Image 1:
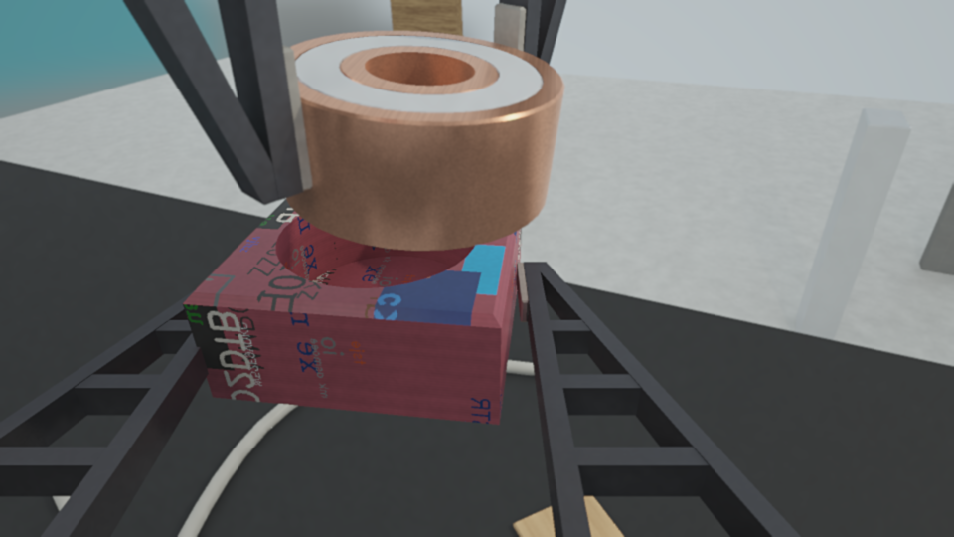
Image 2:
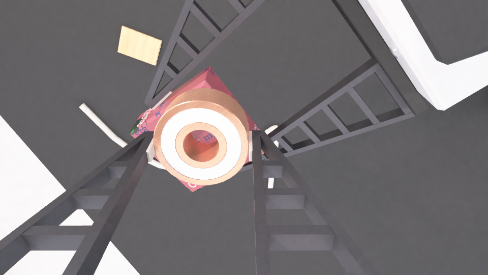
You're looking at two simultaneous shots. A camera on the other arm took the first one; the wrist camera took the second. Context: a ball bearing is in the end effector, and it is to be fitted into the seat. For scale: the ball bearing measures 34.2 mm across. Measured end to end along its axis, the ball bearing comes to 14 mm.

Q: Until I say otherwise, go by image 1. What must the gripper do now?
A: Swing the ball bearing's tail end 4° left and 5° farther from the camera, pivoting on its leading end. Shift the ball bearing 6.5 mm left and 18.7 mm farther from the camera. Then push it straight in.
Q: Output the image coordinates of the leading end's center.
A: [418, 178]
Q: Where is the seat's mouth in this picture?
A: [379, 233]
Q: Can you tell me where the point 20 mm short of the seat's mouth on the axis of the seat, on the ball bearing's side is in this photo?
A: [367, 119]
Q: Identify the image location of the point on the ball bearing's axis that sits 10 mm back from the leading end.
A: [419, 104]
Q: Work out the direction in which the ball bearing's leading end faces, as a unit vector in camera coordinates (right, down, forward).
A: [-0.08, 0.81, 0.58]
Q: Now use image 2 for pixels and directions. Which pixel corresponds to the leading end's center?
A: [206, 129]
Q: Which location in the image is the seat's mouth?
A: [199, 143]
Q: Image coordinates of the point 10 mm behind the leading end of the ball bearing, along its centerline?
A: [202, 140]
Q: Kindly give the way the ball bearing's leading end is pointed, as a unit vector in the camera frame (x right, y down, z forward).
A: [0.01, -0.44, 0.90]
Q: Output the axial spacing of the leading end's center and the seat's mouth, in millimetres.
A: 17.5 mm
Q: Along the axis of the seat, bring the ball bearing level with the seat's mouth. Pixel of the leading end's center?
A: [210, 109]
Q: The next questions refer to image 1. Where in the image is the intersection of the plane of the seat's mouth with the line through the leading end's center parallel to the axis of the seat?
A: [424, 289]
